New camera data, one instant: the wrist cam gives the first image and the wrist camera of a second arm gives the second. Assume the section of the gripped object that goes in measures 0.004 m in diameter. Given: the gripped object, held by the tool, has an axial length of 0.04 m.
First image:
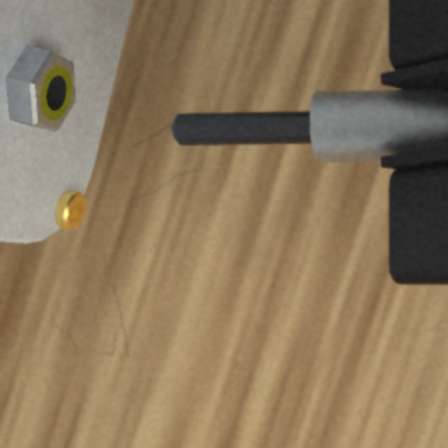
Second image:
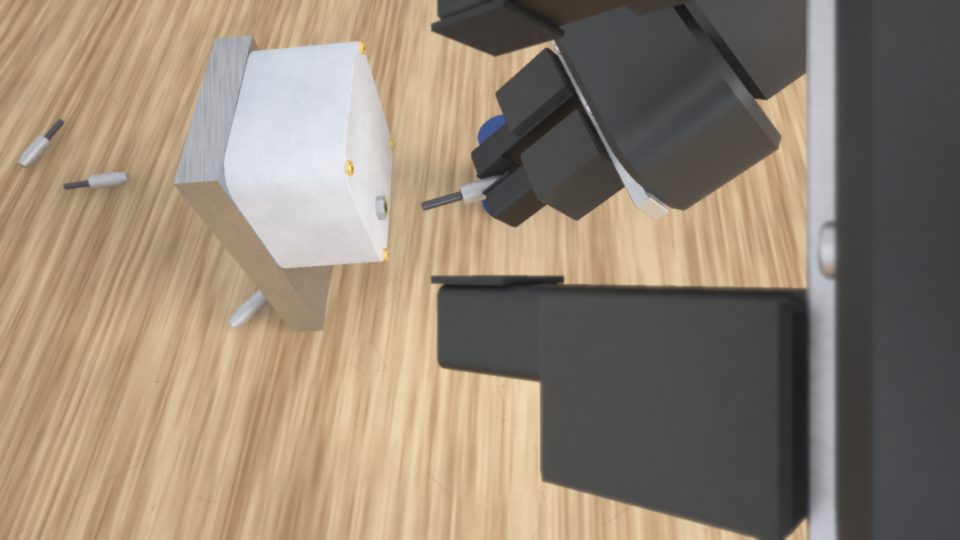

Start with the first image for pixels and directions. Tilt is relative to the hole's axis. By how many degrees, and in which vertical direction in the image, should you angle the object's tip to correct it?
14° up
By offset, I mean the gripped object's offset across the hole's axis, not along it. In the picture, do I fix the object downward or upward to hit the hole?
Fix it upward in the picture.
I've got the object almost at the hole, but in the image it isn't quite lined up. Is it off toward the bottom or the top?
bottom
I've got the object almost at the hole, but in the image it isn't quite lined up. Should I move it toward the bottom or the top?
top
